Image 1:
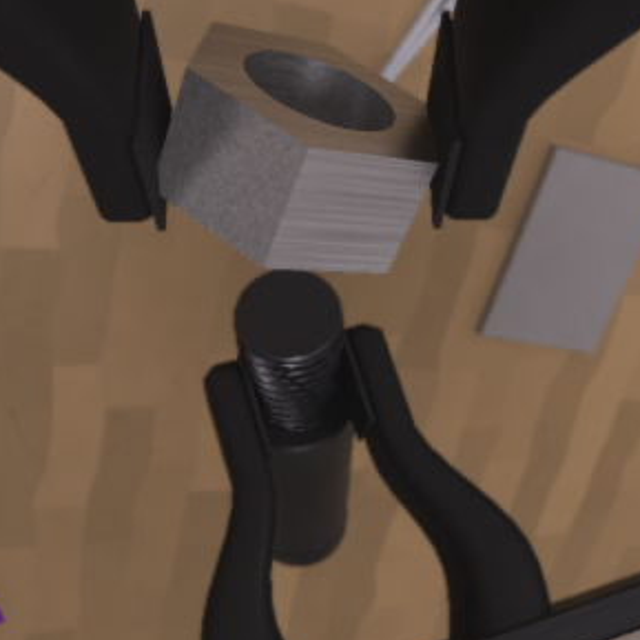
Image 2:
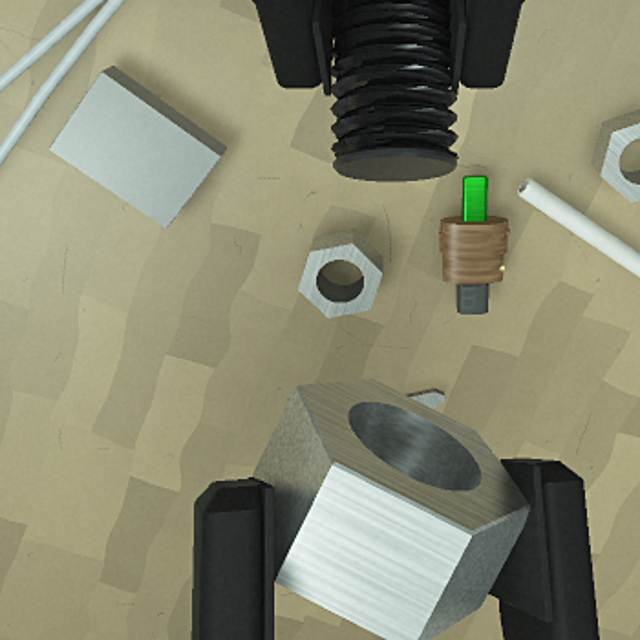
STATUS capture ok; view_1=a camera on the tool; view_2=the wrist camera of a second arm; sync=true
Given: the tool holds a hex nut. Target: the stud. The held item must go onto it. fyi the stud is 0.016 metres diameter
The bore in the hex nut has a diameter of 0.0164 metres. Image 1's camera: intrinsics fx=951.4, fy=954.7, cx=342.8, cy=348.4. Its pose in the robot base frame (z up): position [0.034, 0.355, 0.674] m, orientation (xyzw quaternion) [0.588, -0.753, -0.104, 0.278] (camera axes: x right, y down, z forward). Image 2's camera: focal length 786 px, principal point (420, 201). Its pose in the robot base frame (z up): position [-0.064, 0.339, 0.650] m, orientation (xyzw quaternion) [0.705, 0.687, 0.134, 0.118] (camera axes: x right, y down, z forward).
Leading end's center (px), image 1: (278, 202)
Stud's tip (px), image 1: (288, 312)
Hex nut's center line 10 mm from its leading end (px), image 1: (309, 121)
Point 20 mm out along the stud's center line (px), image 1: (284, 230)
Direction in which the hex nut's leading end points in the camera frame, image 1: [-0.35, 0.76, 0.55]
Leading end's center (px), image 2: (415, 443)
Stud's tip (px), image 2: (395, 170)
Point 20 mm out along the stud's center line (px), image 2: (398, 334)
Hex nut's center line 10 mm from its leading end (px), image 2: (376, 519)
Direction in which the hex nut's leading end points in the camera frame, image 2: [0.43, -0.89, -0.12]
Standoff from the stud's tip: 32.0 mm
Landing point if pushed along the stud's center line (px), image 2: (409, 161)
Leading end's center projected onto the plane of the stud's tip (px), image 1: (286, 341)
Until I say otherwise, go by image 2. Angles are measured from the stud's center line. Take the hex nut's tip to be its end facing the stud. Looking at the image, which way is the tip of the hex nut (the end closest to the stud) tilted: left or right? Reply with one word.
right
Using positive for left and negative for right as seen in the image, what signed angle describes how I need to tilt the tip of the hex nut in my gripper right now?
27°
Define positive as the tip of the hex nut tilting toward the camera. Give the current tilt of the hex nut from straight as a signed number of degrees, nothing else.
18
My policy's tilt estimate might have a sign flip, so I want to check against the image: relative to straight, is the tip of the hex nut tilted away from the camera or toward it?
The tip is tilted toward the camera.
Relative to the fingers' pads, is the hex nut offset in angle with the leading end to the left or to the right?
Right
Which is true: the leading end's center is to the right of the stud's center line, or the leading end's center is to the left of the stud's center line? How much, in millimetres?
1.7 mm right
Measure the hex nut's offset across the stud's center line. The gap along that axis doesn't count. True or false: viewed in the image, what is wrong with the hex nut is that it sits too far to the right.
True
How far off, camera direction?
4.4 mm too close to the camera.
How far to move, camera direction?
4.4 mm away from the camera.
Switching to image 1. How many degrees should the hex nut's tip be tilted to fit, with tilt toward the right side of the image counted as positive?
21°
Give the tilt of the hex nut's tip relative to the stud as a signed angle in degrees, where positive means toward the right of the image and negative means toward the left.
-21°
